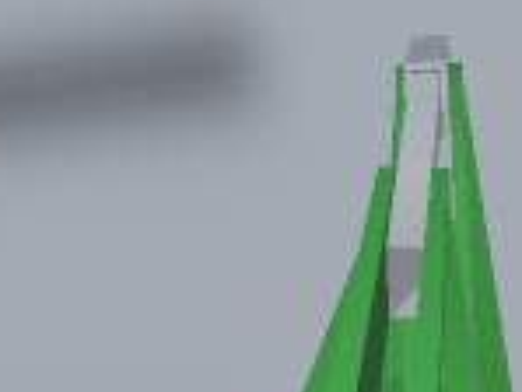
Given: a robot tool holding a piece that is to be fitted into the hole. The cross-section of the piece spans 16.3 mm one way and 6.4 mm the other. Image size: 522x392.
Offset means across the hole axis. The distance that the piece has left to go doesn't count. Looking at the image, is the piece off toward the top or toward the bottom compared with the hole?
It's off toward the top of the image.
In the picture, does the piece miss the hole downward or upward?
It misses upward in the picture.
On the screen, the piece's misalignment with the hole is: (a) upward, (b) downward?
(a) upward
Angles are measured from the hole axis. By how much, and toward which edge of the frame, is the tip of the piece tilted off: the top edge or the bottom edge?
21° toward the top edge
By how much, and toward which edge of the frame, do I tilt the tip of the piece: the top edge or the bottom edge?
21° toward the bottom edge
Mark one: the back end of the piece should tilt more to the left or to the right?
right
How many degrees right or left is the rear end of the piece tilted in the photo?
2° left.
